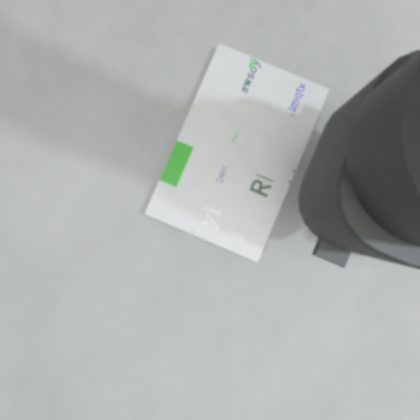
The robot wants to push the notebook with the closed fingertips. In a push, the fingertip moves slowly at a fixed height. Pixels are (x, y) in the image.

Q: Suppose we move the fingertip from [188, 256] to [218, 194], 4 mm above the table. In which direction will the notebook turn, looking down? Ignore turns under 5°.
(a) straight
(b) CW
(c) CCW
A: a

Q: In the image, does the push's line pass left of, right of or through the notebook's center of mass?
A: Through it

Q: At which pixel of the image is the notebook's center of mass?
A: [237, 152]

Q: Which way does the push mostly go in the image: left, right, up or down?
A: up
